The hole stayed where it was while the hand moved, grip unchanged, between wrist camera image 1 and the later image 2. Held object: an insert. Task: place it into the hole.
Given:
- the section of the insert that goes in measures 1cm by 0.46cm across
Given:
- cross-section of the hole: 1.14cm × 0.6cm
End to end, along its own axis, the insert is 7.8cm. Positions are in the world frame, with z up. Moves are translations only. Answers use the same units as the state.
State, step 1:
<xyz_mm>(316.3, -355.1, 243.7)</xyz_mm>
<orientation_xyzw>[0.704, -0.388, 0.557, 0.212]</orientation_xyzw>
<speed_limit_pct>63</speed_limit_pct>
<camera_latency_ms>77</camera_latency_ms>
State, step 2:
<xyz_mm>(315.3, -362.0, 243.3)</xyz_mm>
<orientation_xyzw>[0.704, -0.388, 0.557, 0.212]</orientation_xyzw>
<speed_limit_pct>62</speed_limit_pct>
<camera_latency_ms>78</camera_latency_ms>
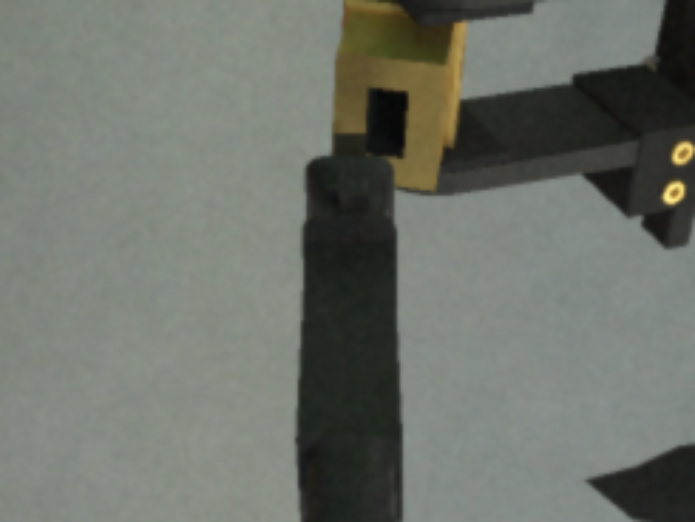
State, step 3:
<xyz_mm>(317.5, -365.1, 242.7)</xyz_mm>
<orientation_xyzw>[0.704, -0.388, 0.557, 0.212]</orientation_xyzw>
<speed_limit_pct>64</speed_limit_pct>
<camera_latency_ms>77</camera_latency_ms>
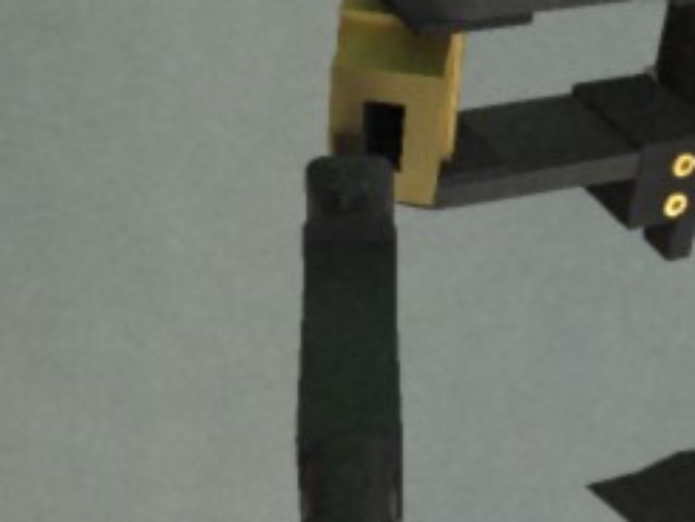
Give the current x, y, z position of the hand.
(317.5, -365.1, 242.7)

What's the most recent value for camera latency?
77 ms

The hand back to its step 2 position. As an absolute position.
(315.3, -362.0, 243.3)
